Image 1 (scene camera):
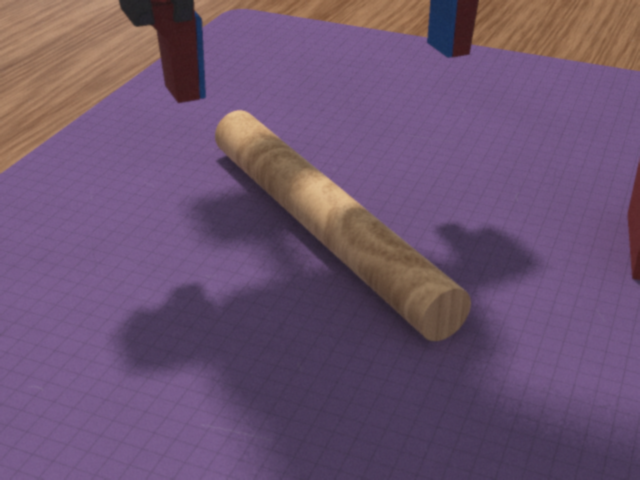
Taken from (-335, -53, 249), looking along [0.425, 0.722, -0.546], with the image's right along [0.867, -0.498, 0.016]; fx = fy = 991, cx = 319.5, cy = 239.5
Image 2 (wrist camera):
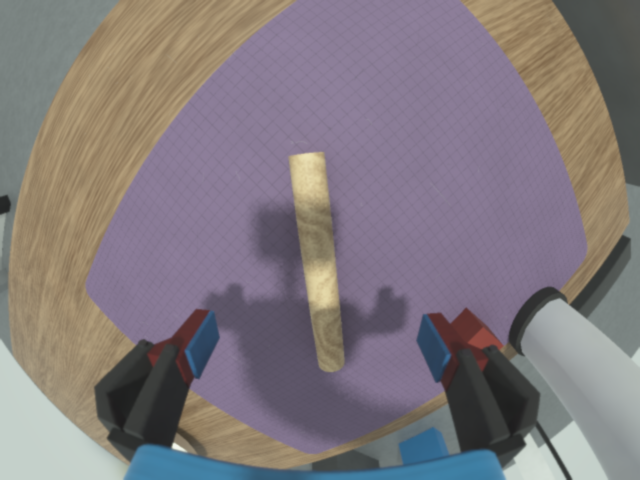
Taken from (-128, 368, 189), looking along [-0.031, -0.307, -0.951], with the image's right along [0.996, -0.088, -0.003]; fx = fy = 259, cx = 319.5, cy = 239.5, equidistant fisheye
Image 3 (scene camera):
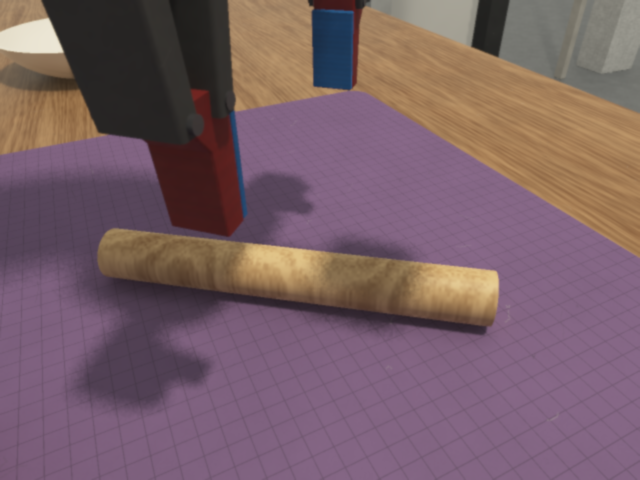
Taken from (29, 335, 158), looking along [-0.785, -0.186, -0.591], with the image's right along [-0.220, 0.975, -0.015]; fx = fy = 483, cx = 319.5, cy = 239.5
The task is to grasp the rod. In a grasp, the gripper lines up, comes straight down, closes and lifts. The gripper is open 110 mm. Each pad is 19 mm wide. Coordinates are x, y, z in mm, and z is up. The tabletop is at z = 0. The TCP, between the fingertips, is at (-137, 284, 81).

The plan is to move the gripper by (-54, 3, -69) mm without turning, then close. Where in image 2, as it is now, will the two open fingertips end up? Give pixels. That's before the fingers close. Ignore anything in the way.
(187, 272) and (320, 277)

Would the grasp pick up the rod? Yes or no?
No
